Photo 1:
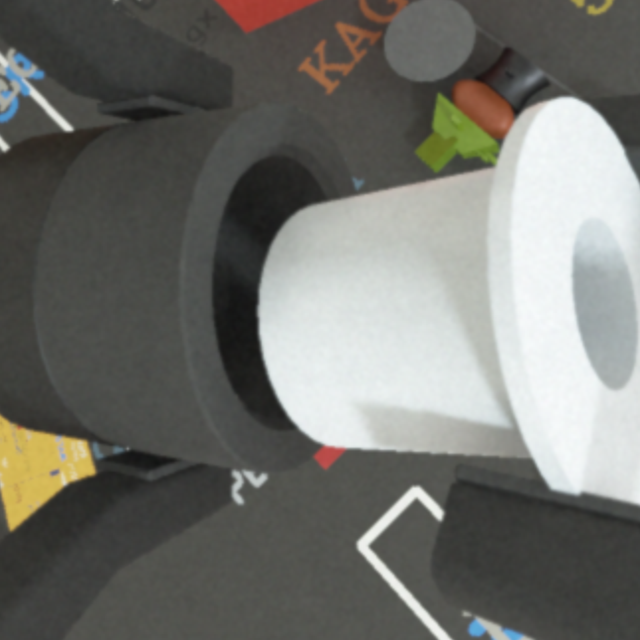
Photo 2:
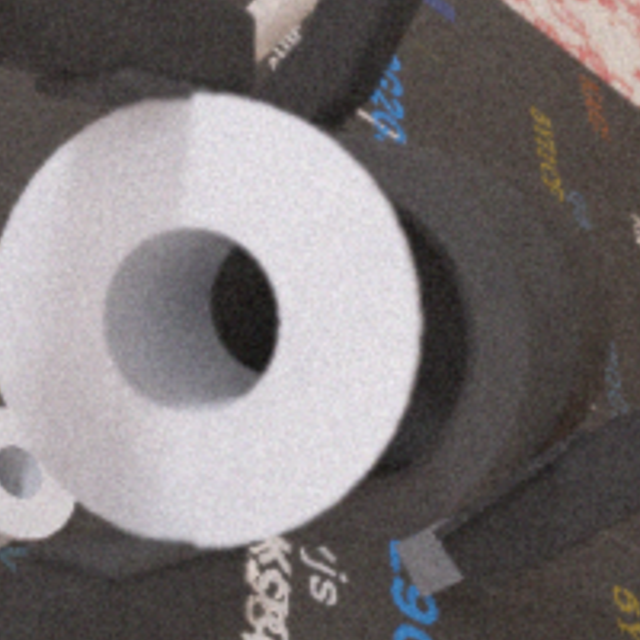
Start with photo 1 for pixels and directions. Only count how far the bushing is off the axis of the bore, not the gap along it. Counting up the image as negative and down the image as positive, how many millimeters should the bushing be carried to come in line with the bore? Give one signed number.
-4.5 mm
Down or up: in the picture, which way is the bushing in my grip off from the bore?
down
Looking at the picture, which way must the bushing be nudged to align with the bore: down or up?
Up
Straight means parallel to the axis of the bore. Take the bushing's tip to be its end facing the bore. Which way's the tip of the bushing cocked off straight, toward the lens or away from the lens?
Away
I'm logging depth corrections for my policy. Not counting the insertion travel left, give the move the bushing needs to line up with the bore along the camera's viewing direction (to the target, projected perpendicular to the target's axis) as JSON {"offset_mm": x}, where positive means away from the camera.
{"offset_mm": 1.6}
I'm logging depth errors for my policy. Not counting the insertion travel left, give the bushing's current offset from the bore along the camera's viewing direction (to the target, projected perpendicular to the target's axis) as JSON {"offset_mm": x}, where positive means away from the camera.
{"offset_mm": -1.6}
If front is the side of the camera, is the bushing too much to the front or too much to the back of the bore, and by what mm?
Too much to the front, 1.6 mm.
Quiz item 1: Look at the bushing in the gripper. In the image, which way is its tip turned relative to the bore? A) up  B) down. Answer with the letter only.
B
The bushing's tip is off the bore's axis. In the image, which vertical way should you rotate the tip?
Up
